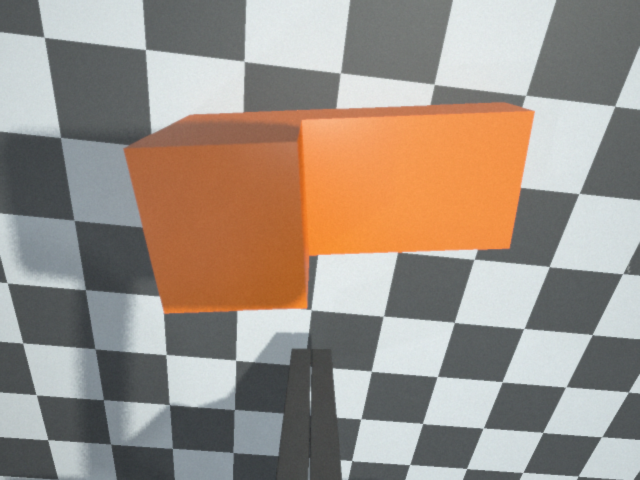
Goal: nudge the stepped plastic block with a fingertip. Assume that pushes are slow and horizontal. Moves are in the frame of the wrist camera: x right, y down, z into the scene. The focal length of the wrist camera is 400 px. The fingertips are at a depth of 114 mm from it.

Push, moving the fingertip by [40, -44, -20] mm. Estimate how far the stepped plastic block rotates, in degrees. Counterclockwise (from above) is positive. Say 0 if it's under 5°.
22
